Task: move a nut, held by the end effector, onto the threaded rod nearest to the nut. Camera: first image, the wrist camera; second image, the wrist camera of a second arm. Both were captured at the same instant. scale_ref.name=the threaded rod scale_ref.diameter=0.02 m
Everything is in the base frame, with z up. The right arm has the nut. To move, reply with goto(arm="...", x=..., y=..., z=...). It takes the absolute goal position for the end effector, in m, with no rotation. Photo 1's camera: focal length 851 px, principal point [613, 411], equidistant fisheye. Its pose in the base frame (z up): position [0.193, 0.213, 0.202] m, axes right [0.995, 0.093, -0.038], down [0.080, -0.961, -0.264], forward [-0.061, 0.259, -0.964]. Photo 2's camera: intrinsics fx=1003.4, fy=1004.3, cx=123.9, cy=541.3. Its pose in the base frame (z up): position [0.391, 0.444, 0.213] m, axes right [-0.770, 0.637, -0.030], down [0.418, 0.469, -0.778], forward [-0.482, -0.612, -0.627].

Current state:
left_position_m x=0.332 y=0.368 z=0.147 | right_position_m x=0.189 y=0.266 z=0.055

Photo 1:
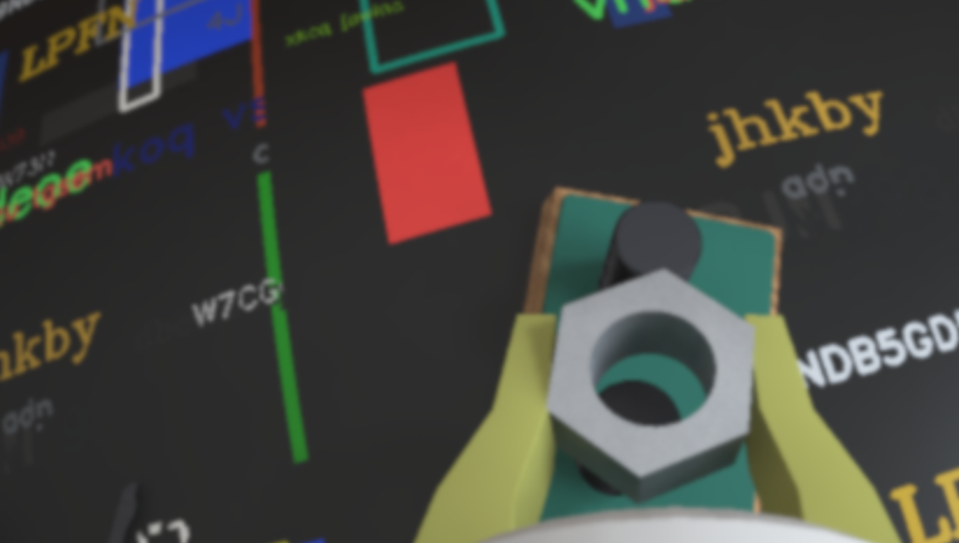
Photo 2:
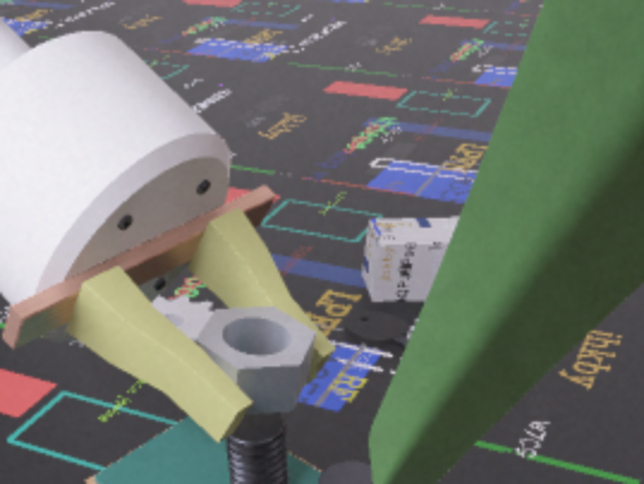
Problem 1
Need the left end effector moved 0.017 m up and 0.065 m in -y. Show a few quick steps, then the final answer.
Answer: Now at x=0.332 y=0.368 z=0.147
Move by x=0.000 y=-0.065 z=0.017
x: 0.332 + 0.000 = 0.332
y: 0.368 - 0.065 = 0.303
z: 0.147 + 0.017 = 0.164
Final answer: goto(arm="left", x=0.332, y=0.303, z=0.164)
